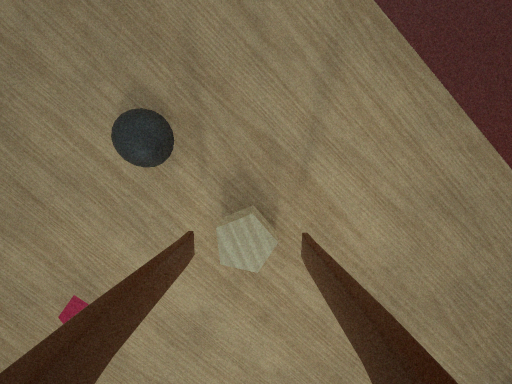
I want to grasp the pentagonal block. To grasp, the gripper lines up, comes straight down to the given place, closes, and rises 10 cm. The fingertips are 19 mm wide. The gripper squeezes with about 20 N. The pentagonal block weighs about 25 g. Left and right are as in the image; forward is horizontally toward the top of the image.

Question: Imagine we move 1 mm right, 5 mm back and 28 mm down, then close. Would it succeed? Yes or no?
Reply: Yes

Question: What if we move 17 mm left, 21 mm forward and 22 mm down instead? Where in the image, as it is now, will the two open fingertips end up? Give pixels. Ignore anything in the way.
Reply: (180, 206) and (276, 208)

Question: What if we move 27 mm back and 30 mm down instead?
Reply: (206, 256) and (293, 257)
